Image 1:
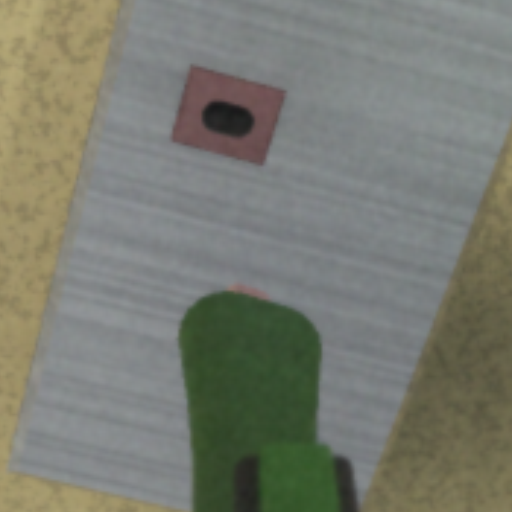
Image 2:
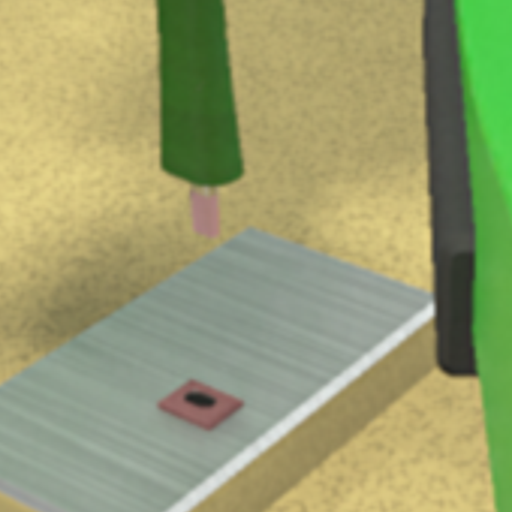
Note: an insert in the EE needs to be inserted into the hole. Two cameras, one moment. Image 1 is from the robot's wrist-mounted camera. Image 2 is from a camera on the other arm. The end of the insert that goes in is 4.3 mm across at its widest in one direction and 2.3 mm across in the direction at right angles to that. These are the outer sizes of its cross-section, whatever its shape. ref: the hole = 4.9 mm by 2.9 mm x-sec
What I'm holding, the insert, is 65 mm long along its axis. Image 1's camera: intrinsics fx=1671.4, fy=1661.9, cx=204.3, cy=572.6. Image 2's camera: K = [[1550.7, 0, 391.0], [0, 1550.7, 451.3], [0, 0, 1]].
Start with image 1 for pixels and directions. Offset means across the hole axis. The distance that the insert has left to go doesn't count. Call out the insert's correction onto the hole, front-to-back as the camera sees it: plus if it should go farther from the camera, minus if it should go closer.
-8.9 mm

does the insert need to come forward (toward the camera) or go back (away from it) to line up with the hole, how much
forward, 8.9 mm

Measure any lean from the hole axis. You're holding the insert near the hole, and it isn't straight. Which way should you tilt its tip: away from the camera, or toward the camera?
toward

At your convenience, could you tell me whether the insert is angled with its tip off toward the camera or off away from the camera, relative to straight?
Away

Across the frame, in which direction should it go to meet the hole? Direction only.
left

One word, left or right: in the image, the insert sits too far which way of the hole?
right
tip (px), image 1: [247, 298]
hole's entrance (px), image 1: [227, 119]
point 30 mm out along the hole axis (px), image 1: [231, 241]
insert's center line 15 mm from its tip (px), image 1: [251, 370]
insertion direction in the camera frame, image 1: [0.00, -0.56, 0.83]
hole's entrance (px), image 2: [200, 399]
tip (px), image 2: [206, 231]
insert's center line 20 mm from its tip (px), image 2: [197, 97]
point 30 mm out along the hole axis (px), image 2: [187, 210]
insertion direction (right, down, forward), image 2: [-0.02, 0.80, 0.60]
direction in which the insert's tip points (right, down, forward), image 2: [-0.01, 0.78, 0.63]
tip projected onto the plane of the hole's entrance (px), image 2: [214, 364]
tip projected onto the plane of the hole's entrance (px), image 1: [243, 205]
